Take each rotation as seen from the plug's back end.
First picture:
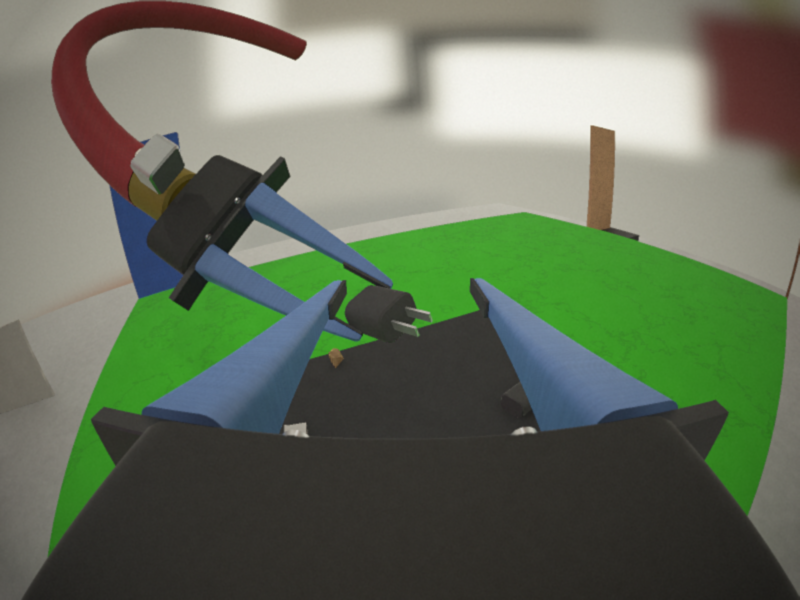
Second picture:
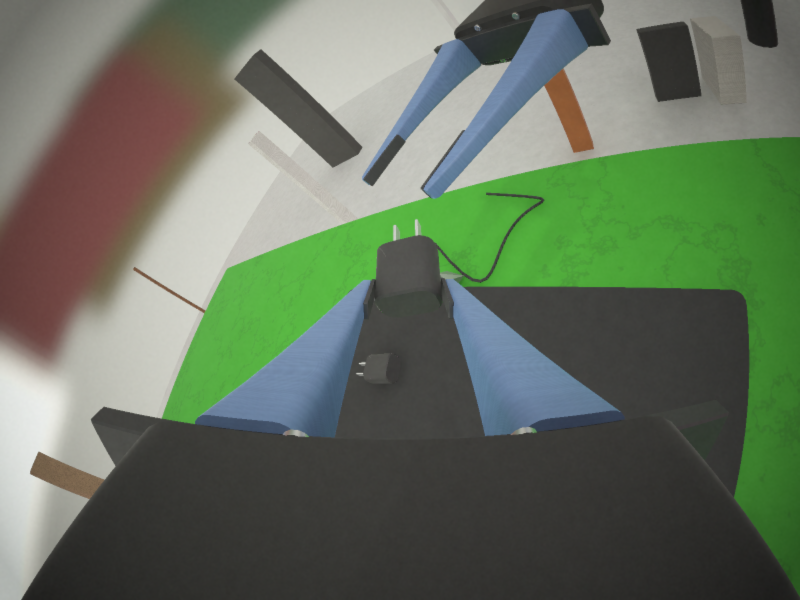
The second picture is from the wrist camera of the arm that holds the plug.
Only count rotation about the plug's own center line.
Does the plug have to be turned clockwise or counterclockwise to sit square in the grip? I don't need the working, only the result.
Clockwise
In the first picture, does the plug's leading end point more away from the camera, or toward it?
Toward
